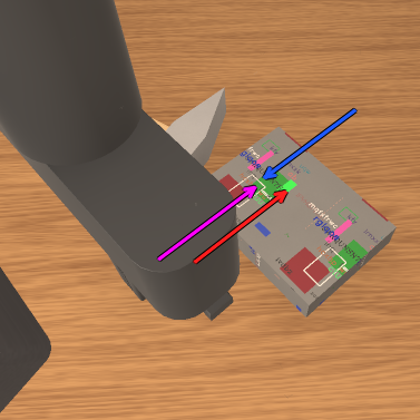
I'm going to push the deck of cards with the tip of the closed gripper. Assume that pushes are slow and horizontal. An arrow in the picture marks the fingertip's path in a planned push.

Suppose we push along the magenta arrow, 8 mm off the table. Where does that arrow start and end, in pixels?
From [159, 258] to [254, 187]

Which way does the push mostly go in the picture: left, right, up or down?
right

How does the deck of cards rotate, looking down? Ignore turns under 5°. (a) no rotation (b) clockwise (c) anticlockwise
b
